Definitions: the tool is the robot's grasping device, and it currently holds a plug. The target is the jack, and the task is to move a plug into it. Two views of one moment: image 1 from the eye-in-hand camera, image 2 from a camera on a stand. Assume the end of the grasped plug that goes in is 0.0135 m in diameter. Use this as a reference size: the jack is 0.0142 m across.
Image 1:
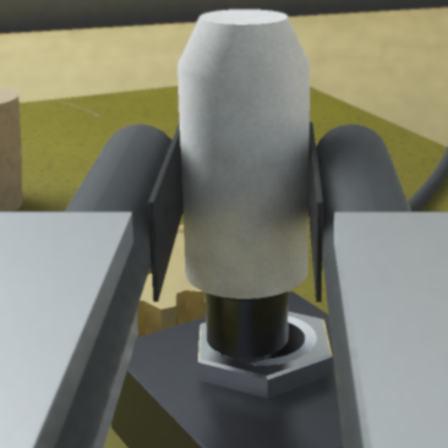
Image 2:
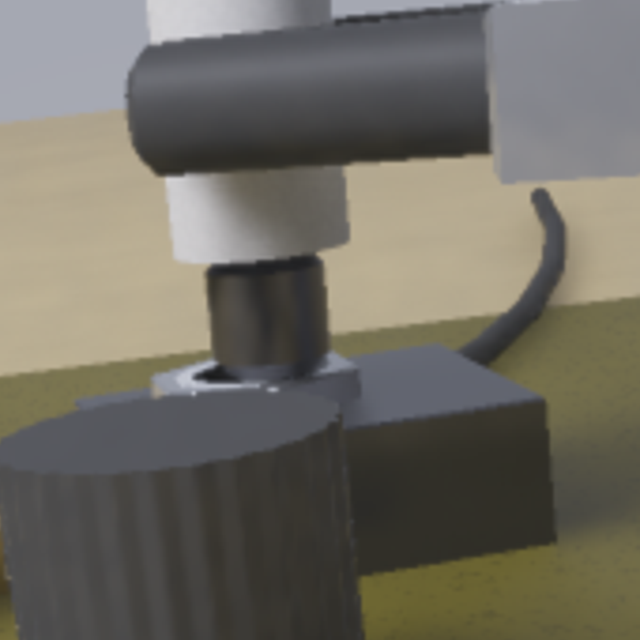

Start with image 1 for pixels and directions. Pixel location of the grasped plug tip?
(247, 347)
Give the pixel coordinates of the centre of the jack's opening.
(263, 338)
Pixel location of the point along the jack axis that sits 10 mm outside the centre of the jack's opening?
(262, 284)
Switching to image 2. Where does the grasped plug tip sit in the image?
(274, 372)
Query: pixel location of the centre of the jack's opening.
(252, 370)
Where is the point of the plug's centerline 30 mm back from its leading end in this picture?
(248, 101)
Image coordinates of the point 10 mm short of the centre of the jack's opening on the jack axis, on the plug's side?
(243, 284)
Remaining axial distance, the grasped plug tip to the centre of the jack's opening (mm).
0 mm
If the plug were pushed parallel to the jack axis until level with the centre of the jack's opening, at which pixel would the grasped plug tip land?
(274, 374)
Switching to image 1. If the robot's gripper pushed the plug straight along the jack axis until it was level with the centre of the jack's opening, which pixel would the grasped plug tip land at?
(247, 349)
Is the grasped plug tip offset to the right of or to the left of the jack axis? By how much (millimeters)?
Left, 3 mm
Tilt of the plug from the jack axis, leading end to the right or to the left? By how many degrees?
Left, 1°
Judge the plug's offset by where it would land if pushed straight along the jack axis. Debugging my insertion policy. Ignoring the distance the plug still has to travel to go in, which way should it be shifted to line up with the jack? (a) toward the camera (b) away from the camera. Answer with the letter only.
b
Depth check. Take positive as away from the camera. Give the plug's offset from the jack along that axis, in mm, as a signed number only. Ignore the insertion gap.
-4
